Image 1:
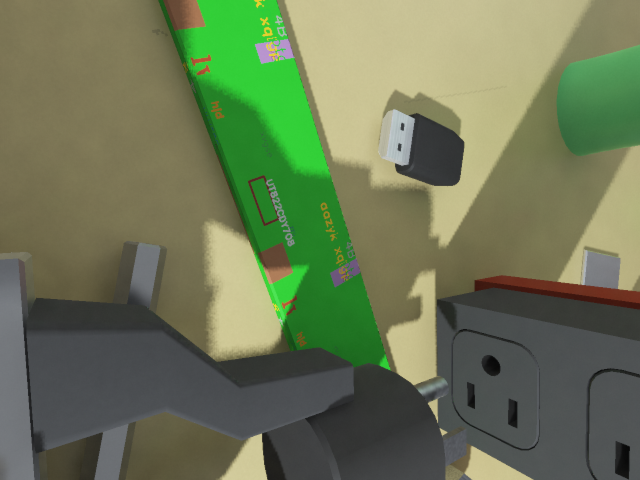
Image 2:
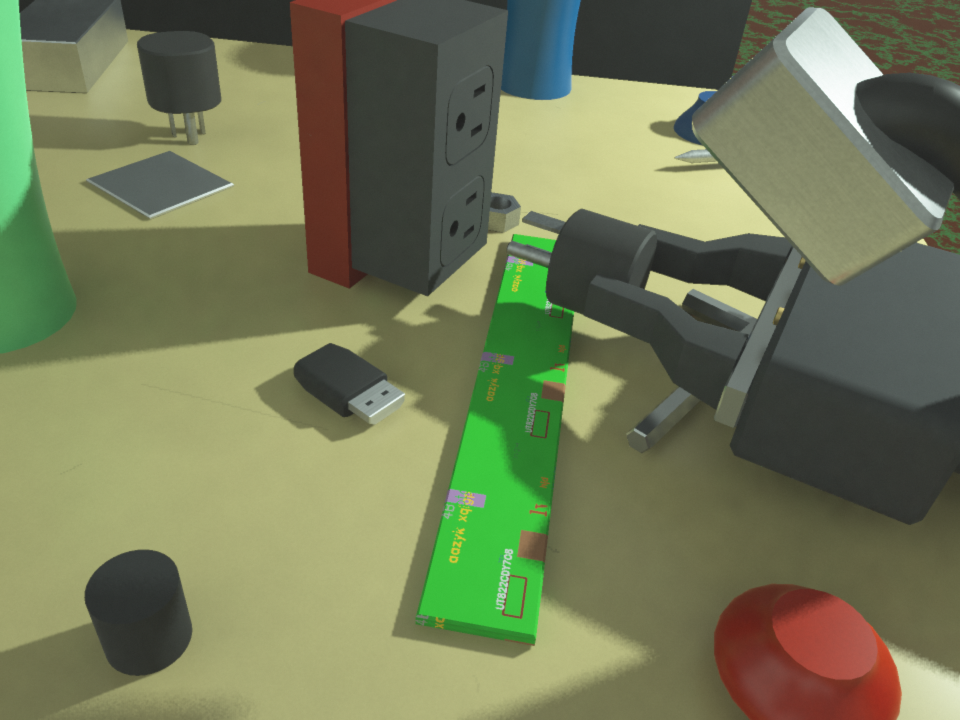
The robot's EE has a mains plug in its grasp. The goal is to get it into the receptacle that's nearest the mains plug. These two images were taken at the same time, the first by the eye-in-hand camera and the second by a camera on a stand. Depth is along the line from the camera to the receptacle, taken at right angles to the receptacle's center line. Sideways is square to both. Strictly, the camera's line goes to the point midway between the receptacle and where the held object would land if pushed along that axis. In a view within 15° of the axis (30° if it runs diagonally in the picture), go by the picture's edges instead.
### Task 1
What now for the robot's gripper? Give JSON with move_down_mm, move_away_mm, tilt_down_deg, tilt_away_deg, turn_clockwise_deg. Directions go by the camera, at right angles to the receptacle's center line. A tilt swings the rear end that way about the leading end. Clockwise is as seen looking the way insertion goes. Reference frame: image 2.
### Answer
{"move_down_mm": 0.1, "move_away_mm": -0.1, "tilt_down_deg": 0, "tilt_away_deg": 0, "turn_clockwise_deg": 0}
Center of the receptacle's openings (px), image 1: [490, 386]
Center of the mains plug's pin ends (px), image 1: [442, 408]
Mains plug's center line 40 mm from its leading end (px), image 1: [306, 470]
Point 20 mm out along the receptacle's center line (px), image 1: [443, 406]
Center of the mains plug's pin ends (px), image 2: [516, 239]
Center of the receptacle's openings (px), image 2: [462, 221]
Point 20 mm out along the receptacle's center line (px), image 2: [515, 239]
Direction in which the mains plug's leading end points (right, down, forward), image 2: [-0.88, -0.35, 0.33]
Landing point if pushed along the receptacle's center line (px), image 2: [462, 221]
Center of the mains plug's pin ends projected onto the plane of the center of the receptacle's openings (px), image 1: [490, 386]
